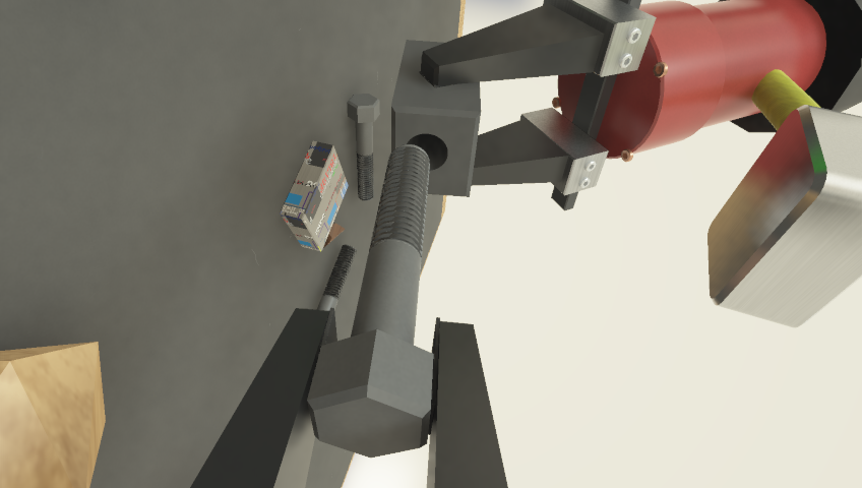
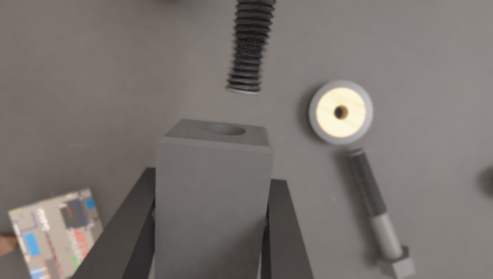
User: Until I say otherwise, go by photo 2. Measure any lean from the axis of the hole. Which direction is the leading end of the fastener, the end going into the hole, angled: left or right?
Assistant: left

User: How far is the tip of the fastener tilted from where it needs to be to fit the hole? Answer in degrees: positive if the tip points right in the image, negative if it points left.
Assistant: -3°

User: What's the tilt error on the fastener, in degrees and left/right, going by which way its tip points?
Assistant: 3° left

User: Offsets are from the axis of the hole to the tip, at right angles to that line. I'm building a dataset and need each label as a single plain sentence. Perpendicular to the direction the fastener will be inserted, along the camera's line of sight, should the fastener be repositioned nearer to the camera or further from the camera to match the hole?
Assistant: It should be repositioned nearer to the camera.

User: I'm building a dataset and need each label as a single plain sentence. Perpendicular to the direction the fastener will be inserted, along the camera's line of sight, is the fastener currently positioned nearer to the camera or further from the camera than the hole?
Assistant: It is positioned further from the camera.

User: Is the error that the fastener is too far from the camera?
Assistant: Yes

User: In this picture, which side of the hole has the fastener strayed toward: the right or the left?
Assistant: It has strayed toward the right.
